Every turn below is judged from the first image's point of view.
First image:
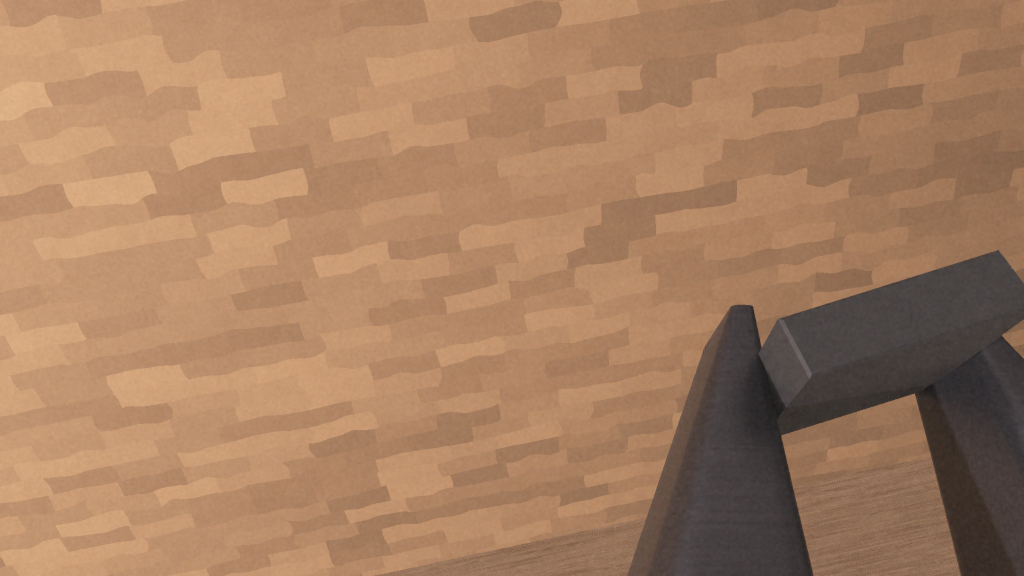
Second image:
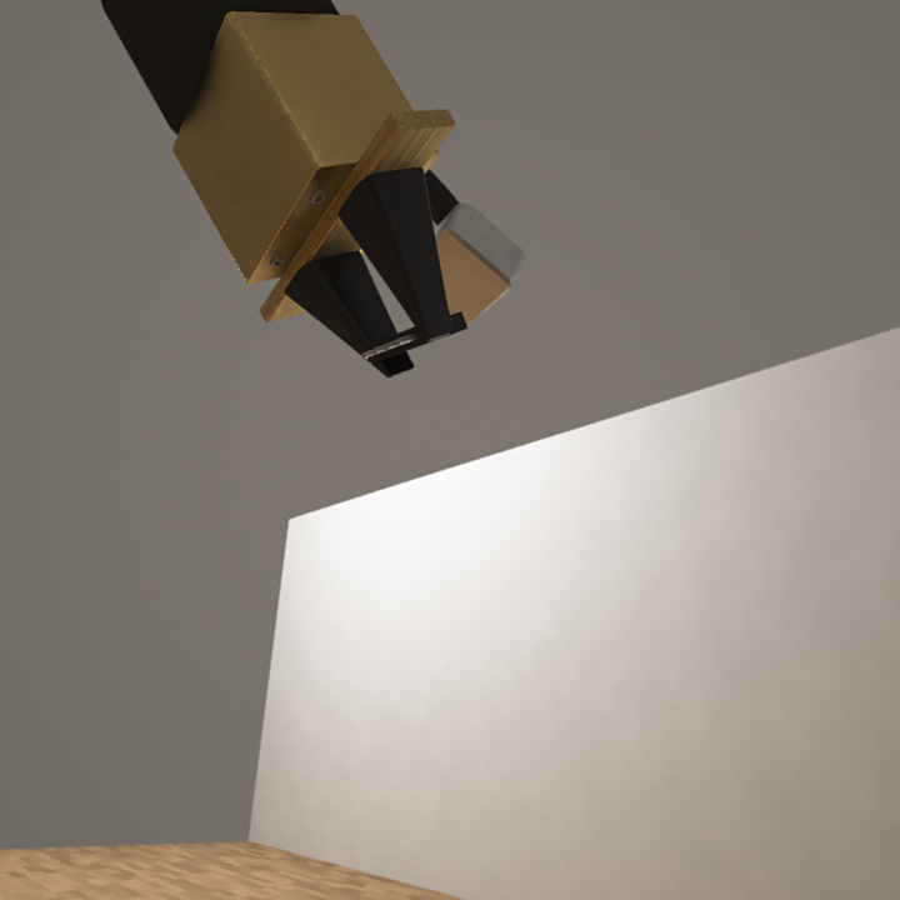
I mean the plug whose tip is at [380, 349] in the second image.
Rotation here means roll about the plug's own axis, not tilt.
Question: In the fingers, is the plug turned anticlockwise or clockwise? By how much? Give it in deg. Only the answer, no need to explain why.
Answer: Anticlockwise, 17°
